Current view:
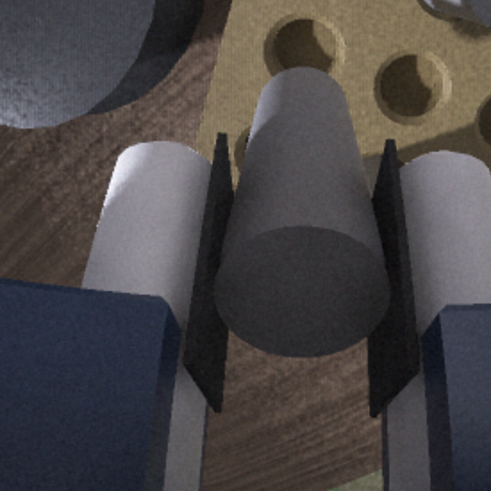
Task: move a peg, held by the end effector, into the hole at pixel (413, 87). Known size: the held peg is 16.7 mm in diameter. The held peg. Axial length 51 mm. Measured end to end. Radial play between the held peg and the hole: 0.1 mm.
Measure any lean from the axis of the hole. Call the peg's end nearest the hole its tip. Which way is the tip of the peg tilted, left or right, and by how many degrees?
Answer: Left, 2 degrees
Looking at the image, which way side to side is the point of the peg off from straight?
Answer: Left
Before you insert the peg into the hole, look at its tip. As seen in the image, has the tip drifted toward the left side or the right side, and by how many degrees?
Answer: The left side, 2 degrees
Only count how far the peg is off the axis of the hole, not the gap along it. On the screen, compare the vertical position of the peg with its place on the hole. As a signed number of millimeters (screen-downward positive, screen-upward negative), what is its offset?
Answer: -3.0 mm
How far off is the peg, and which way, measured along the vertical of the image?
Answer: 3.0 mm toward the top
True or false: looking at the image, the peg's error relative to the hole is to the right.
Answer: False
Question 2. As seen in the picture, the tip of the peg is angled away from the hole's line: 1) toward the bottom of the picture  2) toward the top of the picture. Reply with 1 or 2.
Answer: 2
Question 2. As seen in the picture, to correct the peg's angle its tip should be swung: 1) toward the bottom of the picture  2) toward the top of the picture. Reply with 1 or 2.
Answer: 1
